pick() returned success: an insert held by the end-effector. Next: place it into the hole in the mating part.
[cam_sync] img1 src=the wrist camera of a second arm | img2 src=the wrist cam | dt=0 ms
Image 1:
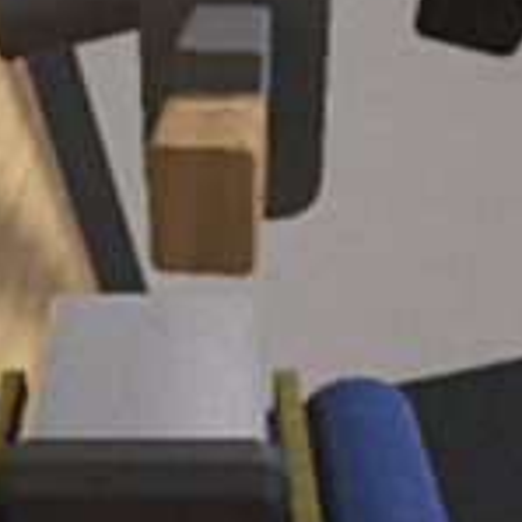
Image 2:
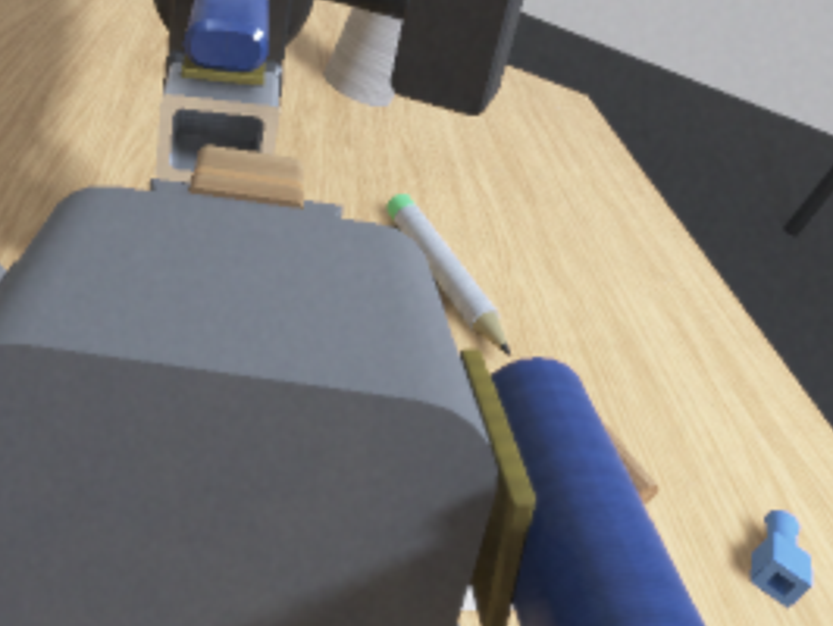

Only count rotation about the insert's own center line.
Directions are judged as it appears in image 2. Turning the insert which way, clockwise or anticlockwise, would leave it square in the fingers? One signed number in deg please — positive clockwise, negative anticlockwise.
-7
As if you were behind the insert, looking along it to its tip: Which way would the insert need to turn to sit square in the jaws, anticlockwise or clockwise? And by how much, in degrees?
Anticlockwise, 7°
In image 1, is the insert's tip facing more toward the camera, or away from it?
Toward
